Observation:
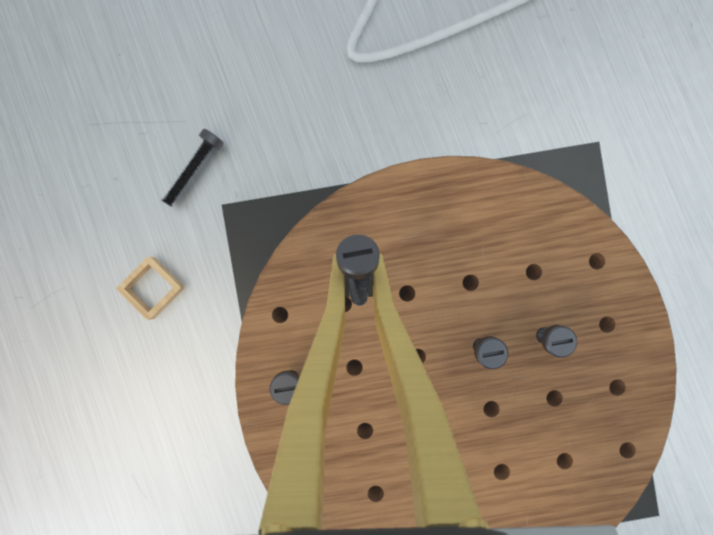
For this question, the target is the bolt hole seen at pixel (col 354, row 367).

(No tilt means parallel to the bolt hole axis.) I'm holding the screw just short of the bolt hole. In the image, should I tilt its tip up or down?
Up
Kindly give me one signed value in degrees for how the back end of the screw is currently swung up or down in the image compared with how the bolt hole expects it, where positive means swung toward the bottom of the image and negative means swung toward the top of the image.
-22°
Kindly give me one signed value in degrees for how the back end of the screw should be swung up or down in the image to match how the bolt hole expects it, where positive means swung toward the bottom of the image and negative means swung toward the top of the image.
+22°
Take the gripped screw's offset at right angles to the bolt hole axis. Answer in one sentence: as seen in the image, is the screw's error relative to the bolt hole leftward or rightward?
Its error is rightward.
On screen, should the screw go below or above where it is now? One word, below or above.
below
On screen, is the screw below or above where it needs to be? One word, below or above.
above
